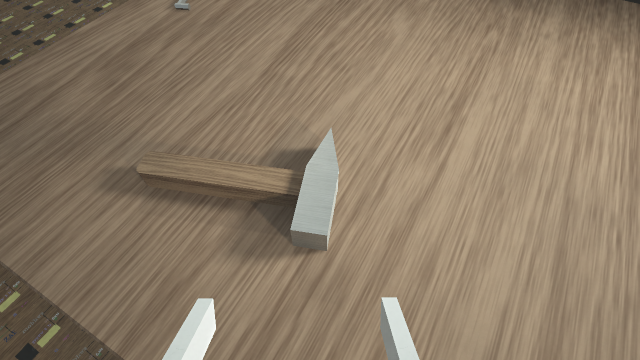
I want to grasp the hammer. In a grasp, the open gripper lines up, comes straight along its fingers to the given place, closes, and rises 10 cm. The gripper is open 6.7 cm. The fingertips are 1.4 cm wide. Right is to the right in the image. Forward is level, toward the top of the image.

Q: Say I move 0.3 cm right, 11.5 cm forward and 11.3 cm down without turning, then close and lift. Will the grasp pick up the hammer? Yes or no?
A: Yes

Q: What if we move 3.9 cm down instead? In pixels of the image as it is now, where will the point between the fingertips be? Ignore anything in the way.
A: [302, 331]

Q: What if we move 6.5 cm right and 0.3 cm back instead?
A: [460, 317]

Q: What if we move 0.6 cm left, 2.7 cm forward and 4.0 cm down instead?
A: [293, 278]

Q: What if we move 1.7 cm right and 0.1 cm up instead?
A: [340, 309]

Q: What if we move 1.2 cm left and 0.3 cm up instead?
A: [267, 308]

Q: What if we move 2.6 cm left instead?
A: [234, 310]

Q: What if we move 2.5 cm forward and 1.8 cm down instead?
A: [302, 267]
